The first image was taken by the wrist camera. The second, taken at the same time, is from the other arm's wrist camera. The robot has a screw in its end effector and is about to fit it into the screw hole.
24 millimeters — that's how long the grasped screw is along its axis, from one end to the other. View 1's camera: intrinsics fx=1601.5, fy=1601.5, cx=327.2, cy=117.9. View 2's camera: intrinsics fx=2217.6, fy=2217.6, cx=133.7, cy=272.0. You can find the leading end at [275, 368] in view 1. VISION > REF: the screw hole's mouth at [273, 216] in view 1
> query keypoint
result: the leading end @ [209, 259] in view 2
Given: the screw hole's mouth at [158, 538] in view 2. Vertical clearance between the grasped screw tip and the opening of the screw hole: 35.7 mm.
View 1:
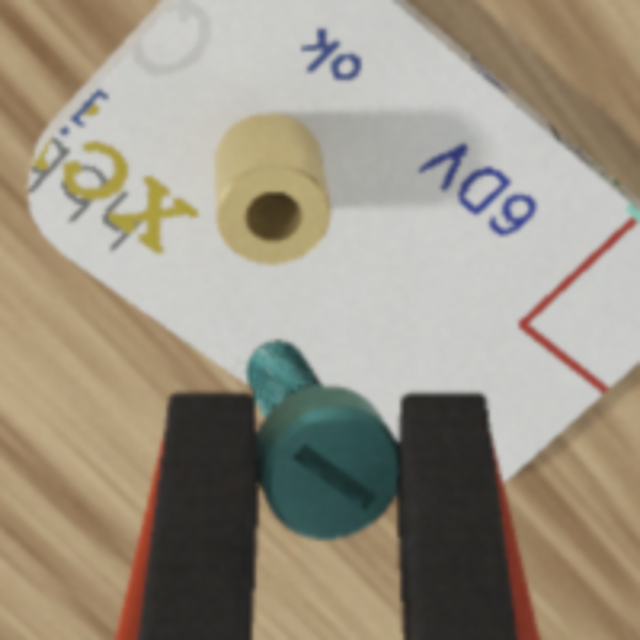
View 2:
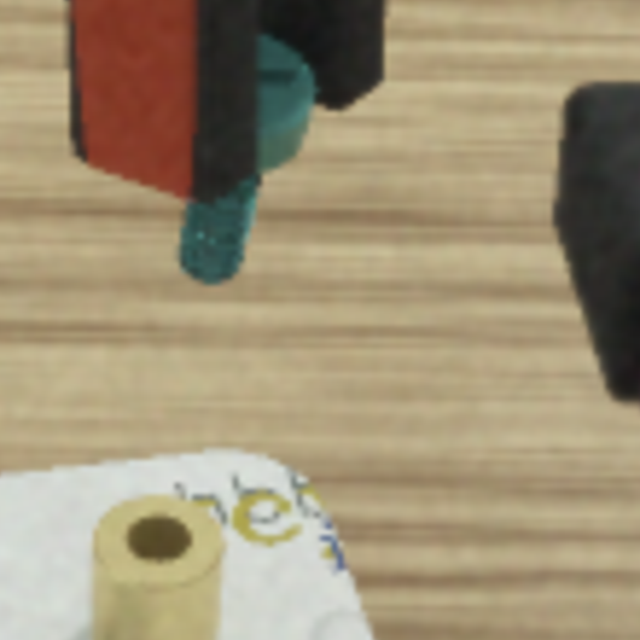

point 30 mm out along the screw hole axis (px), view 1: [288, 364]
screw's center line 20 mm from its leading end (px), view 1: [324, 457]
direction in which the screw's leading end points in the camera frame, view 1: [-0.23, -0.21, 0.95]
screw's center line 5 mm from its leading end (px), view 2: [216, 224]
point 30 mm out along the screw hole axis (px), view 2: [166, 302]
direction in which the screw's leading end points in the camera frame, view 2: [-0.09, 0.60, 0.80]
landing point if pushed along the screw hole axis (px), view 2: [195, 545]
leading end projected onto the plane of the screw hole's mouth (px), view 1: [259, 190]
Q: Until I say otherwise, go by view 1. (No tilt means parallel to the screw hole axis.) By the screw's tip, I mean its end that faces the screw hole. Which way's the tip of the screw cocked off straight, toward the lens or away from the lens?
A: Away
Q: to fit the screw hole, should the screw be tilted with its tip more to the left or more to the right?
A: right
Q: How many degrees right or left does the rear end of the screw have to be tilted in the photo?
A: 9.6° left.
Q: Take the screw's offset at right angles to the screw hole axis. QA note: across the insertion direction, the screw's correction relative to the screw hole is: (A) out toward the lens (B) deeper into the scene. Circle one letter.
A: B
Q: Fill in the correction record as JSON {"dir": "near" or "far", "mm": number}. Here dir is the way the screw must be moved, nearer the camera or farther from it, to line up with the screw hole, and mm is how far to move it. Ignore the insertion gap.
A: {"dir": "far", "mm": 3.5}
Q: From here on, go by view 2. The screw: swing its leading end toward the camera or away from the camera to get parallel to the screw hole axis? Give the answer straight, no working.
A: toward
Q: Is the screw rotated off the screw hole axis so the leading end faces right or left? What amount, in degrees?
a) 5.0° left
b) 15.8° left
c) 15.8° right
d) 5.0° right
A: a
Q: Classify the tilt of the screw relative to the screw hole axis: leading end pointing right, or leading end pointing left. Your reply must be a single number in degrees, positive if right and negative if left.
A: -5.0
